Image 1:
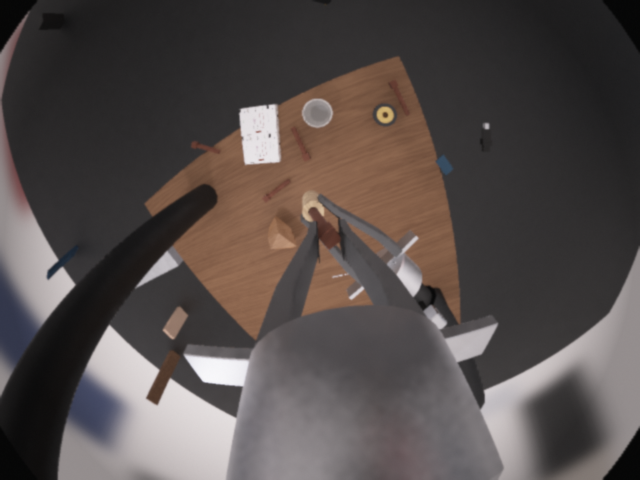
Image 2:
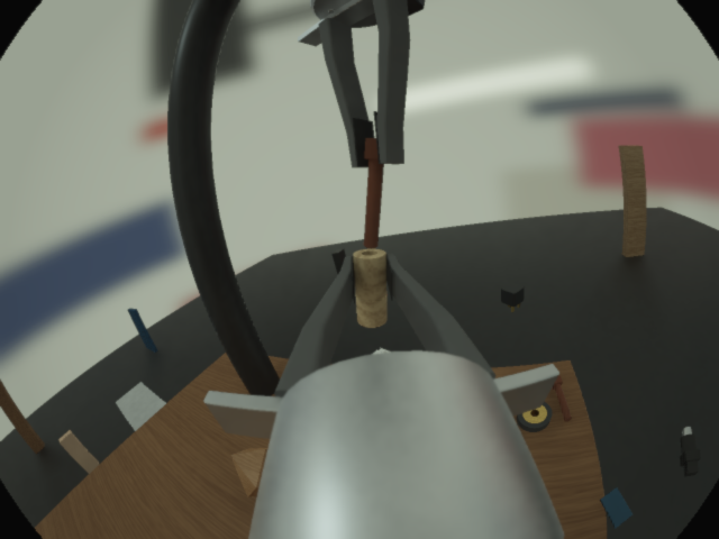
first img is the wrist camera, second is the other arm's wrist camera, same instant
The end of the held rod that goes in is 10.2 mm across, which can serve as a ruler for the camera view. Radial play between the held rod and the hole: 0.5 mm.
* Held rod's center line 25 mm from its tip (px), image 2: (373,212)

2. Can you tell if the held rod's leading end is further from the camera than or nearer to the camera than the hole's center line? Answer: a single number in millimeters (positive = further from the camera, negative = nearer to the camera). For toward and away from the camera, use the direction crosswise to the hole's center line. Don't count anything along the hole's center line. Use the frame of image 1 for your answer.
-1.4
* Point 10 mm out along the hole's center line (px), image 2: (368,239)
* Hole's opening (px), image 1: (313,211)
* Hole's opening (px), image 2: (369,253)
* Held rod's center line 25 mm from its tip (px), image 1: (318,218)
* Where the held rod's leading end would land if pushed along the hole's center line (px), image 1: (313,210)
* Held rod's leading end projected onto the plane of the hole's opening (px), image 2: (370,252)
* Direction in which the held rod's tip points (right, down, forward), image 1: [-0.20, -0.39, 0.90]

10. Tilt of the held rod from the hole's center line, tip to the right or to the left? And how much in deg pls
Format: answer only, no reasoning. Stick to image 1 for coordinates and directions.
8° left

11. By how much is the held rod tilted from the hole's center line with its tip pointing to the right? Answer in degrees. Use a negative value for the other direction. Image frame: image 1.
-8
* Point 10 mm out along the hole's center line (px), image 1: (313,214)
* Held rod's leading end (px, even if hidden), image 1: (313,211)
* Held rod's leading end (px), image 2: (370,247)

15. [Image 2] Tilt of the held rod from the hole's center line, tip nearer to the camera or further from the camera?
Further

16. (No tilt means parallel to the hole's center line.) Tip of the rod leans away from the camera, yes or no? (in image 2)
Yes
